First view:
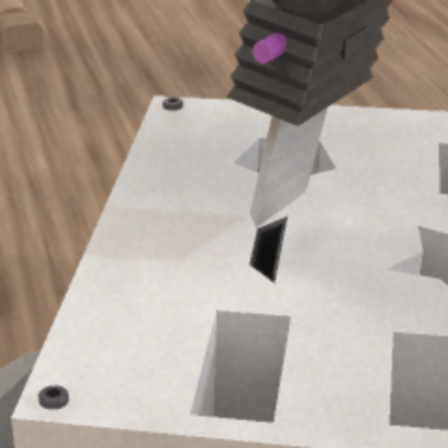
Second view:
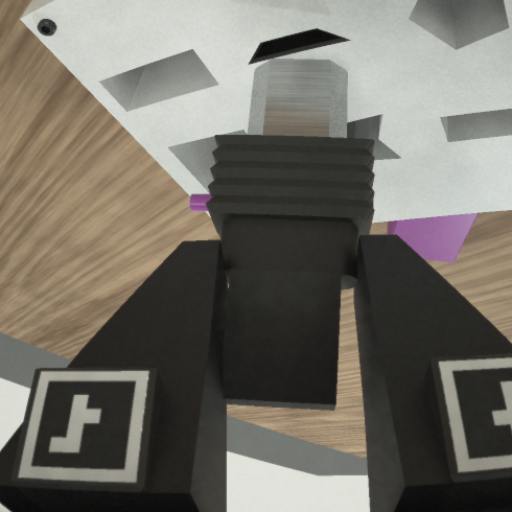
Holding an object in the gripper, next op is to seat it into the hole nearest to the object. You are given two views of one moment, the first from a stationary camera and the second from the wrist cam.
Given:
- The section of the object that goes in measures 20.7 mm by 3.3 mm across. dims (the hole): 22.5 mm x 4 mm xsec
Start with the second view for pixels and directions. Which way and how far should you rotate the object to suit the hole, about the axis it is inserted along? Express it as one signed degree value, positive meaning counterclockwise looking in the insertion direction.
+23°
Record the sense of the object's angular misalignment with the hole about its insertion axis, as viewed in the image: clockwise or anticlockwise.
clockwise
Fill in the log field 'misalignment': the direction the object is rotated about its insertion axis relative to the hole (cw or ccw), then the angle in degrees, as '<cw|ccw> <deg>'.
cw 23
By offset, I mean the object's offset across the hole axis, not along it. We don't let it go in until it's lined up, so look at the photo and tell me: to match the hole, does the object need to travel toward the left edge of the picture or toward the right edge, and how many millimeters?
Toward the left edge, 3 mm
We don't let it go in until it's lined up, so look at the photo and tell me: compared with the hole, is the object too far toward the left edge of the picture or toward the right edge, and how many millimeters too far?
Toward the right edge, 3 mm
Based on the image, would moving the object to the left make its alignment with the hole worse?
No
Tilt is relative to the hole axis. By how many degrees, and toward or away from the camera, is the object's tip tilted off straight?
8 degrees, toward the camera.
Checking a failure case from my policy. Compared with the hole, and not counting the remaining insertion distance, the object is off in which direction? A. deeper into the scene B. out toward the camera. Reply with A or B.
B
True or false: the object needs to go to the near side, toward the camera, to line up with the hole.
False
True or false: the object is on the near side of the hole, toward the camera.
True
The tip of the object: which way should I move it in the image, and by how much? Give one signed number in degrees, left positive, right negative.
-6°
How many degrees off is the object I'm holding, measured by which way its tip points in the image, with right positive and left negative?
-6°
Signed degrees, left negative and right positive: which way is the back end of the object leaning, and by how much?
+6°
